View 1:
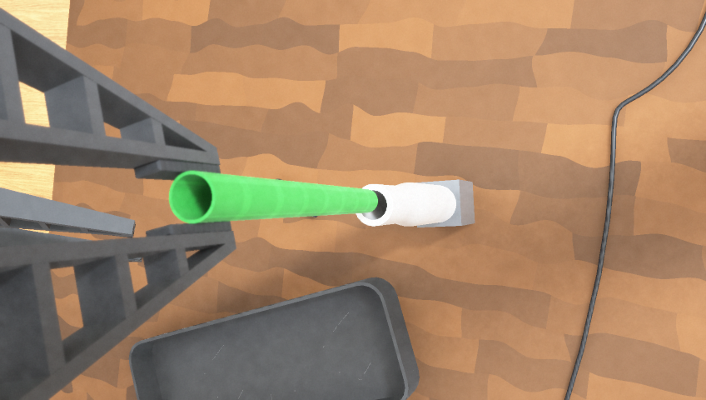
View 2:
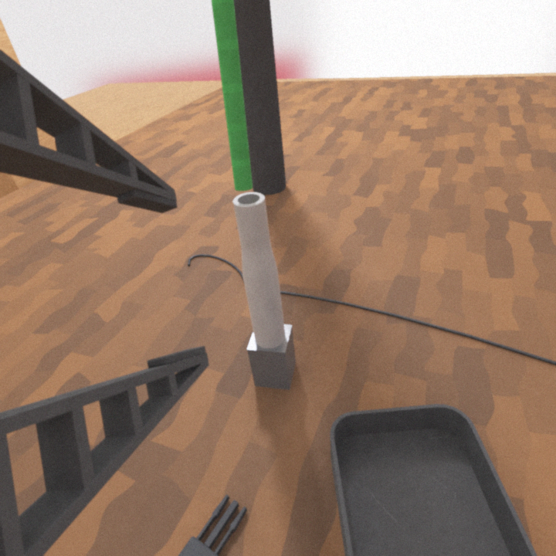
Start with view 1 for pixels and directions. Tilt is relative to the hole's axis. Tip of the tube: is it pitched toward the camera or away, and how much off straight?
Away, 7°

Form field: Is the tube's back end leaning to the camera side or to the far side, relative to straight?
The back end leans 7° to the camera side.

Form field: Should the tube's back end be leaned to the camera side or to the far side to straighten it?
The back end should be leaned 7° to the far side.

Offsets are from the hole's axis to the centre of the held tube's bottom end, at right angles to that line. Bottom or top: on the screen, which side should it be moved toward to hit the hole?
bottom

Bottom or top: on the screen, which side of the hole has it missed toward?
top

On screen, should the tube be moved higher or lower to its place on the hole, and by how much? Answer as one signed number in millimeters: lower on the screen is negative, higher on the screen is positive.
-1.9 mm
